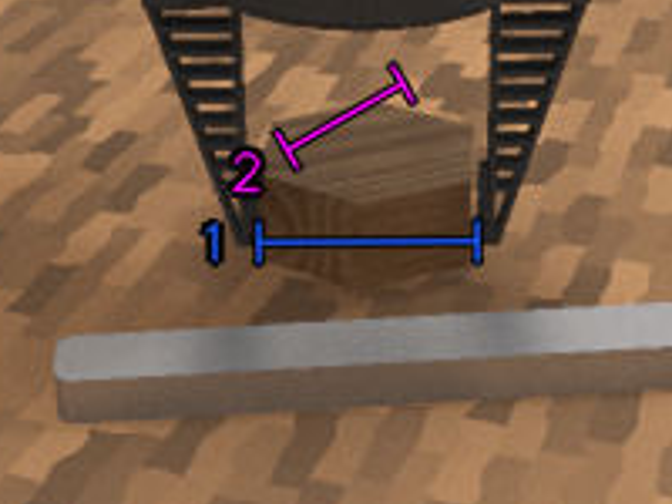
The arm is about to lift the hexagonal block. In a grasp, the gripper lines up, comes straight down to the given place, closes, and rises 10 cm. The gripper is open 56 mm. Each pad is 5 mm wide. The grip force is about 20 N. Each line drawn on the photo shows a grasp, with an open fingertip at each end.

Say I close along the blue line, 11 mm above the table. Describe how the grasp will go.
A finger catches its edge, and pushes it aside.
